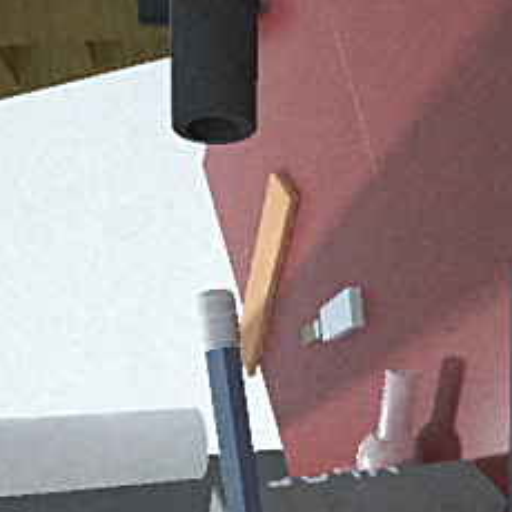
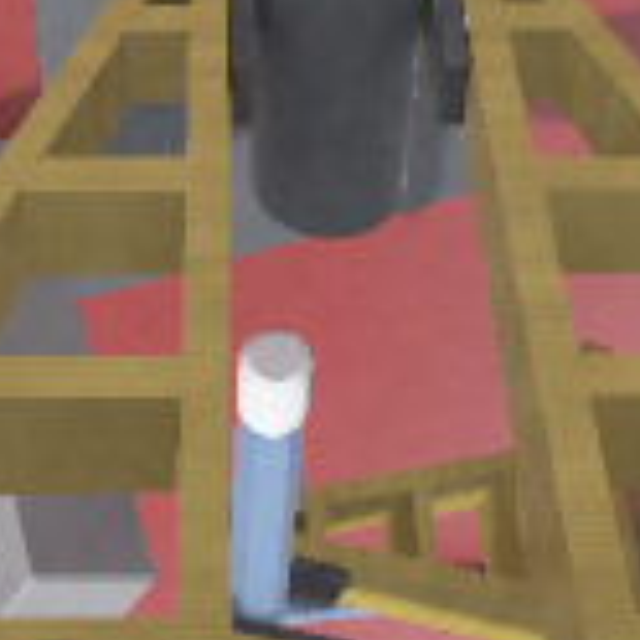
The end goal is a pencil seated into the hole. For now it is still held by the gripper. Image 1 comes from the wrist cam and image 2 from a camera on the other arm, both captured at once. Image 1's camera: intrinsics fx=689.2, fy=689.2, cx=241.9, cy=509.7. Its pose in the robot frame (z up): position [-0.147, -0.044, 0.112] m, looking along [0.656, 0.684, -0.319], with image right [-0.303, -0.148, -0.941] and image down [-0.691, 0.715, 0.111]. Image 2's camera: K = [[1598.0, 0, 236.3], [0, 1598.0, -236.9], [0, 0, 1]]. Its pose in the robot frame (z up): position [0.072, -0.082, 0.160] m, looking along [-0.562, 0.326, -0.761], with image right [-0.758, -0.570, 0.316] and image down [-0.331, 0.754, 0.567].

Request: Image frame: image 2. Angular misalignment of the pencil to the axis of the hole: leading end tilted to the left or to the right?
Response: right
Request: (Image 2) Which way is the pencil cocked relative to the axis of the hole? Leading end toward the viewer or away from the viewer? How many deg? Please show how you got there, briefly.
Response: Leading end at (275, 356)
50 mm back along its center line: (259, 570)
If it were straight, that would be at (268, 630)
The difference has a component of 56.9 px away from the viewer
At about 8.33 px/mm, that's 56.9 / 8.33 = 6.8 mm
Its back end leans asin(6.8 / 50) = 8° that way, so its leading end points toward the viewer
Answer: 8° toward
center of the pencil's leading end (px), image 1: (213, 291)
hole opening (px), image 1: (214, 129)
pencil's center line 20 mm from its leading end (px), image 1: (229, 405)
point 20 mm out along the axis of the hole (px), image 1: (215, 257)
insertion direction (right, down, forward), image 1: [0.00, -0.99, -0.15]
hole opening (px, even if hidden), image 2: (328, 180)
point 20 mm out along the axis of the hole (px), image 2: (321, 322)
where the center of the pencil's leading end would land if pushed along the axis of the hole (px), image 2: (280, 183)
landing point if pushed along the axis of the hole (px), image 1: (212, 139)
